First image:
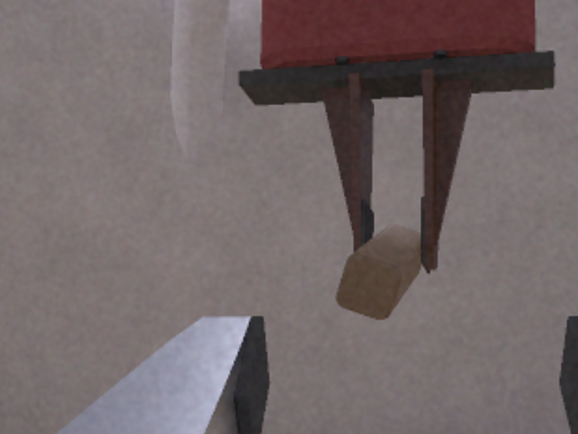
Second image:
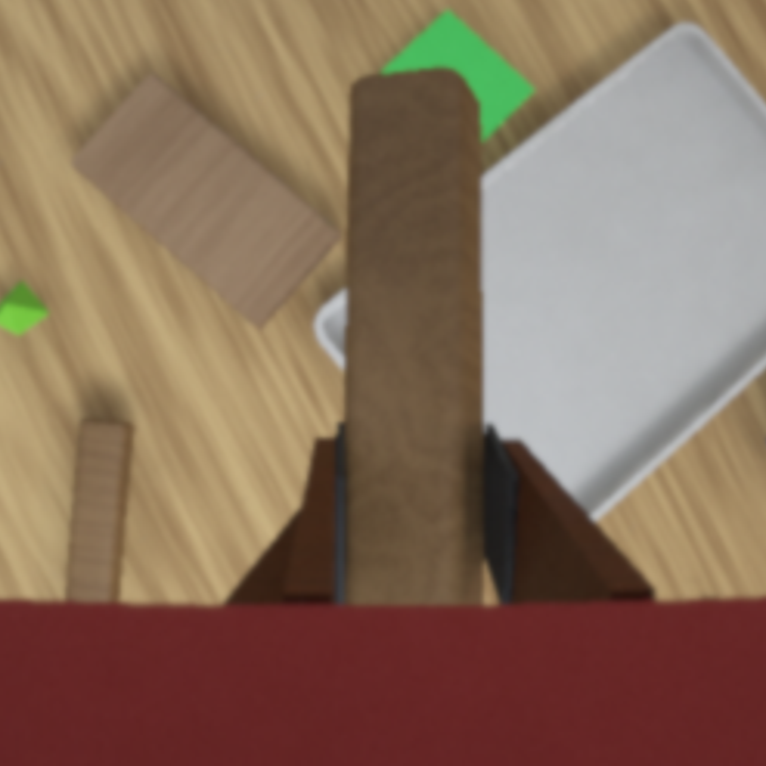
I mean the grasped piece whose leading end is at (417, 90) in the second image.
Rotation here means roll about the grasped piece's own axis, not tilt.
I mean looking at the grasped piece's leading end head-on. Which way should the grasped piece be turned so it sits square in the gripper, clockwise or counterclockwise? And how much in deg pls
20° counterclockwise
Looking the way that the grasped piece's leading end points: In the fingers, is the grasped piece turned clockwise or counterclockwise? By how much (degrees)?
20° counterclockwise
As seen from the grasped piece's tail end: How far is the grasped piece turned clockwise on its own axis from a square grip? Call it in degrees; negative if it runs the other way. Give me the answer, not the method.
-20
